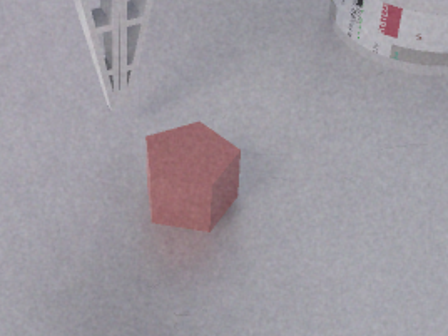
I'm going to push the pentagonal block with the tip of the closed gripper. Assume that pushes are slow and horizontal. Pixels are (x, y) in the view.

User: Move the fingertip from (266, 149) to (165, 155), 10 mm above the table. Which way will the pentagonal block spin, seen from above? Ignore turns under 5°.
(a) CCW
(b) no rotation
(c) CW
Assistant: a
